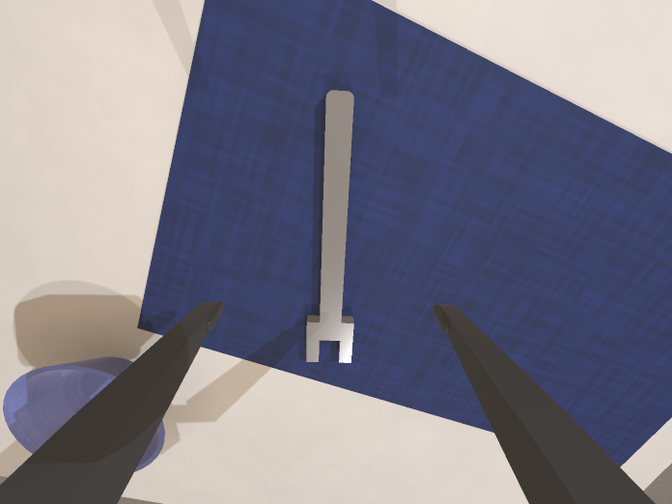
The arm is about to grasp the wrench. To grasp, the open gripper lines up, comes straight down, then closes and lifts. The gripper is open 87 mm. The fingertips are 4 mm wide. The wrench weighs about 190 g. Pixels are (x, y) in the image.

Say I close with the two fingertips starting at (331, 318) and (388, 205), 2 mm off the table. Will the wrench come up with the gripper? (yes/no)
no
